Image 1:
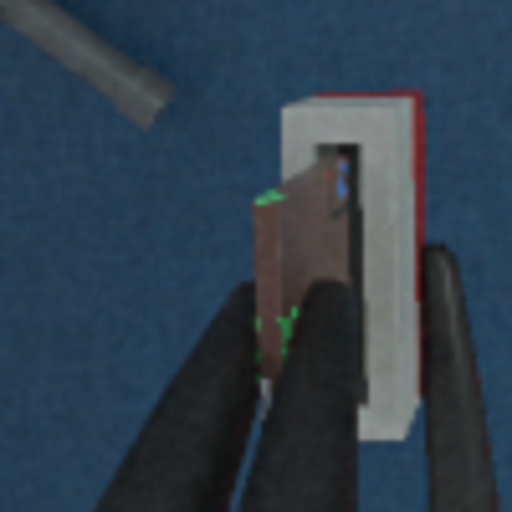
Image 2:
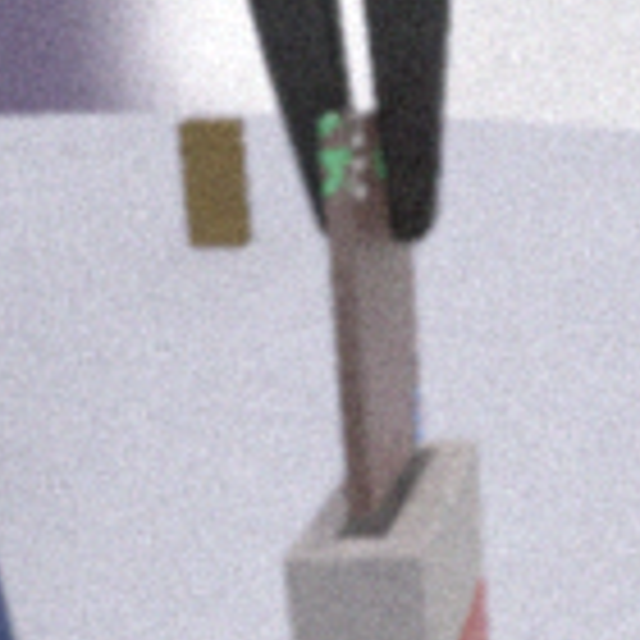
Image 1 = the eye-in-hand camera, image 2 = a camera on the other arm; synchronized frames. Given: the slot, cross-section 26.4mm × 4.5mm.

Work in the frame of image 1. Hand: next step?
It's lined up and straight, so slide it straight in.
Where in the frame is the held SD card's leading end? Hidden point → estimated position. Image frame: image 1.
(339, 280)
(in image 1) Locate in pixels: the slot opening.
(341, 277)
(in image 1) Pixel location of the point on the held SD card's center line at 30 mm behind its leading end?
(276, 352)
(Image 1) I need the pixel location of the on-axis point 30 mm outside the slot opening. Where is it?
(279, 348)
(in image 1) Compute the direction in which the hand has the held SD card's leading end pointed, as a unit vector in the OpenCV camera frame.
[0.00, -0.20, 0.98]
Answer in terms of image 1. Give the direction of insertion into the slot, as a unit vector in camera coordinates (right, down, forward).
[0.00, -0.20, 0.98]
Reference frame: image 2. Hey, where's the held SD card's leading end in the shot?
(389, 474)
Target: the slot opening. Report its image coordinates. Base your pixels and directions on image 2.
(390, 488)
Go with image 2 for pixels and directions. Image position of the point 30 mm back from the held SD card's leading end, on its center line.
(369, 133)
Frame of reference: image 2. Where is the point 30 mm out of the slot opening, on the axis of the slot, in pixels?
(370, 148)
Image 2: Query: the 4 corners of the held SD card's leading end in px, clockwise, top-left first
(402, 438), (424, 437), (373, 518), (348, 518)
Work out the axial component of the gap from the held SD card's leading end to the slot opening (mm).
1 mm
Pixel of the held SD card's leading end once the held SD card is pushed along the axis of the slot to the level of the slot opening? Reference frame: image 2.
(390, 488)
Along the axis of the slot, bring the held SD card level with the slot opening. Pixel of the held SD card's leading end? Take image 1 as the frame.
(341, 277)
